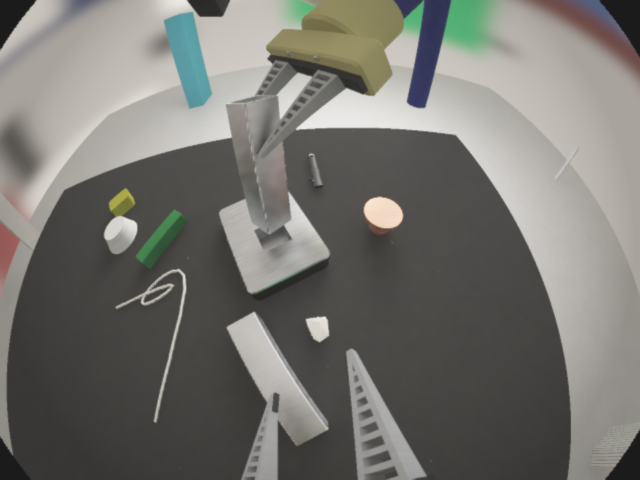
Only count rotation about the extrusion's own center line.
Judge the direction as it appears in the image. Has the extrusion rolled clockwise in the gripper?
No
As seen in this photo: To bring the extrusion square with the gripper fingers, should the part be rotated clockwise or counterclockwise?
Clockwise
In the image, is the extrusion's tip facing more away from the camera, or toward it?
Away
